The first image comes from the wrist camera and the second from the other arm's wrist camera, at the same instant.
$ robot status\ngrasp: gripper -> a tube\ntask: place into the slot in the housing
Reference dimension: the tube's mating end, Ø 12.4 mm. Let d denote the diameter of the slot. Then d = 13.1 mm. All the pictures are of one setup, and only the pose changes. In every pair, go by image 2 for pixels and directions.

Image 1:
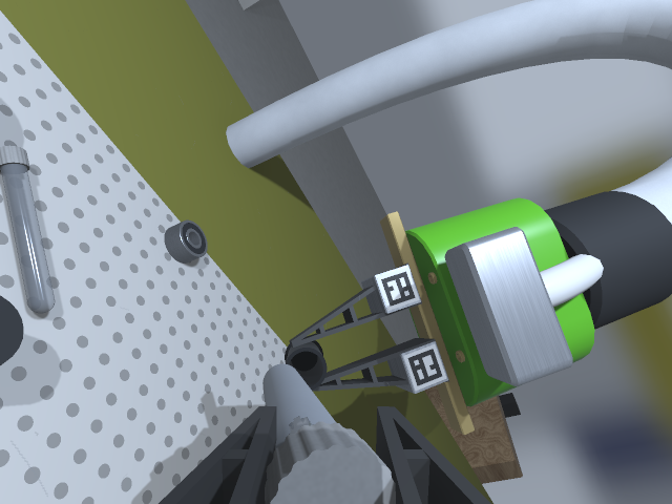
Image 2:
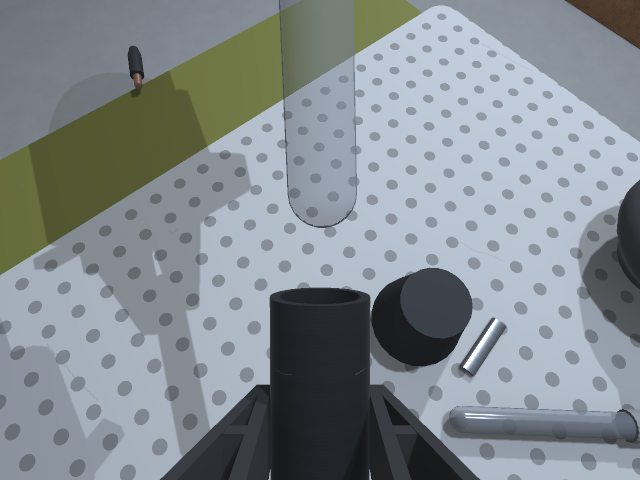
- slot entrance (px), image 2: (320, 295)

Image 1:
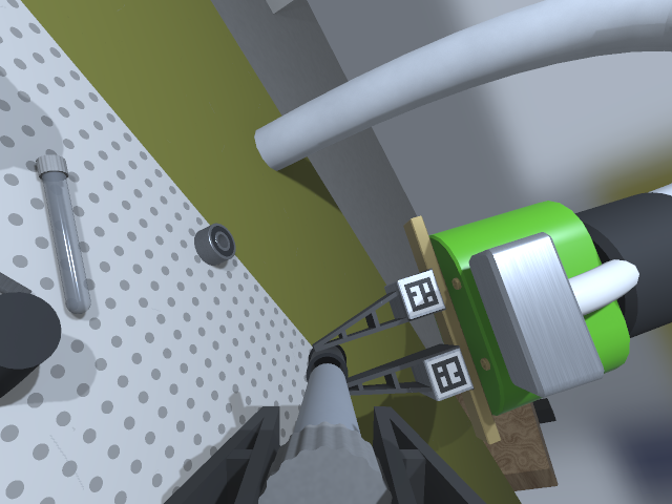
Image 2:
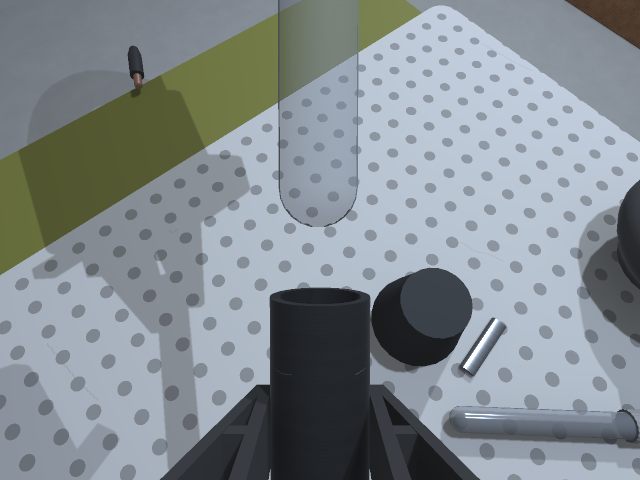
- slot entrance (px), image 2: (320, 295)

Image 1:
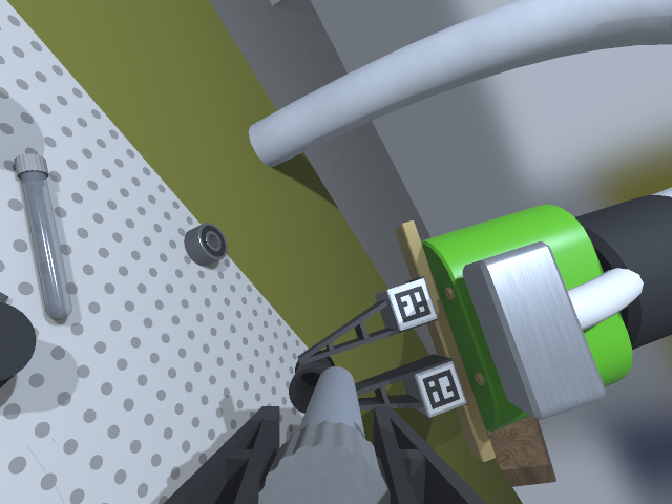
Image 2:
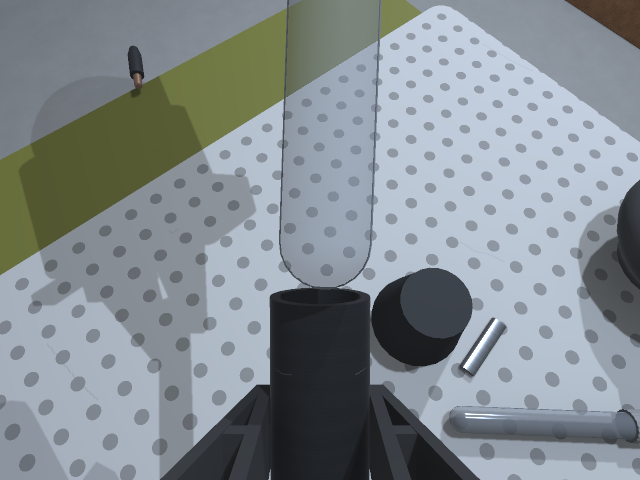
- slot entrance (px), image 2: (320, 295)
